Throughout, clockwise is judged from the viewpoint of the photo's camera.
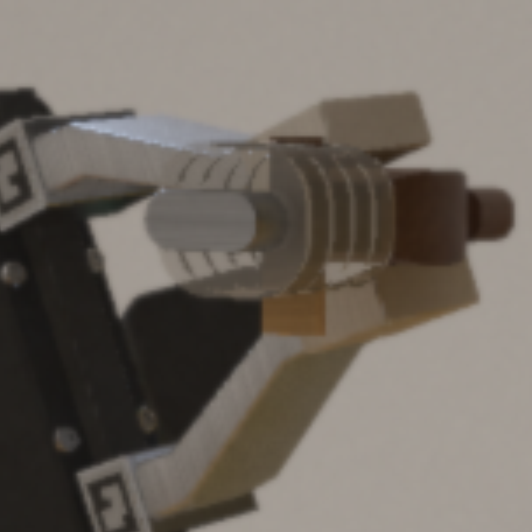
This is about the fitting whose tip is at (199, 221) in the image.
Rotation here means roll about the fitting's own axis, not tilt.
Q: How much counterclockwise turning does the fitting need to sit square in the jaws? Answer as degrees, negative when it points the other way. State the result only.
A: 19

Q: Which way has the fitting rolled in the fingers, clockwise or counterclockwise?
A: Clockwise
